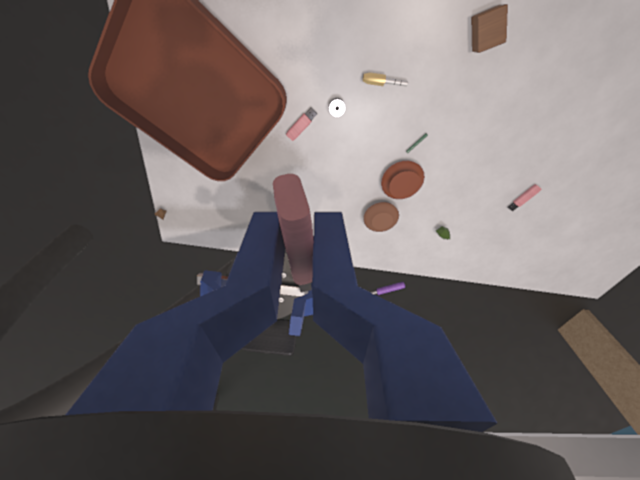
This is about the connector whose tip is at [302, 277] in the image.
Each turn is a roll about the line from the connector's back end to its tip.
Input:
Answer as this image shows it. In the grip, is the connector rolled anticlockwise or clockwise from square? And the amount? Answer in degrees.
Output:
15.6° anticlockwise

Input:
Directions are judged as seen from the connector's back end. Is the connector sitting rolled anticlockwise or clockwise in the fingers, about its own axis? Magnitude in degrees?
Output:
15.6° anticlockwise

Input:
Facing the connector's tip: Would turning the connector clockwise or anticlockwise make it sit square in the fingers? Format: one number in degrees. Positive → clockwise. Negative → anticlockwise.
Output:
-15.6

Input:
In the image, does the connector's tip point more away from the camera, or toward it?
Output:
away

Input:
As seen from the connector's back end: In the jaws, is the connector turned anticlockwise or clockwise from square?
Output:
anticlockwise
